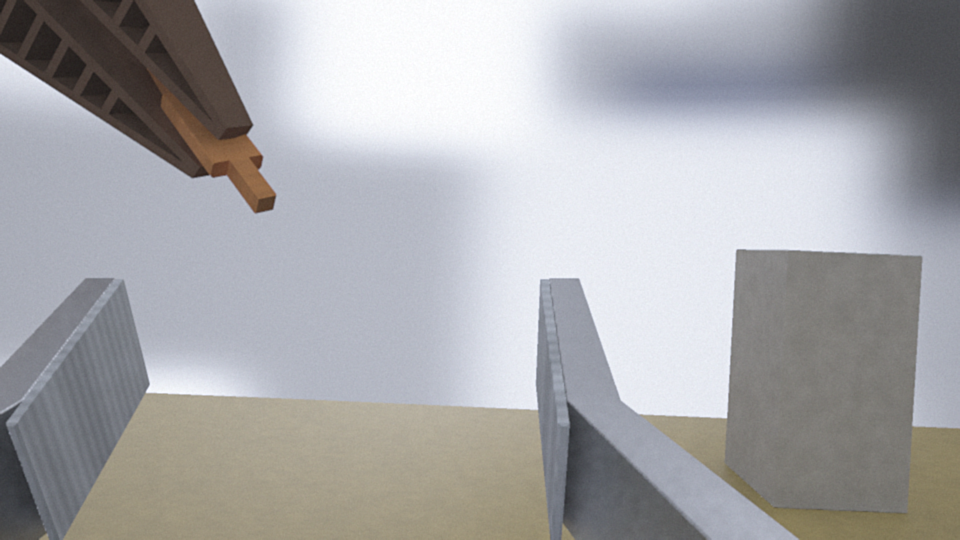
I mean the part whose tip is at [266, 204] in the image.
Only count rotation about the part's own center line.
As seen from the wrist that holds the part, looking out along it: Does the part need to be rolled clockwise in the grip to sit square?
no
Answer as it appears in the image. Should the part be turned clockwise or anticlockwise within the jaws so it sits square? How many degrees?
19° clockwise
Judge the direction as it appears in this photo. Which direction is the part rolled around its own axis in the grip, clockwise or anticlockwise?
anticlockwise
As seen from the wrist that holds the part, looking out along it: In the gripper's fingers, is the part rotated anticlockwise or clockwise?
clockwise
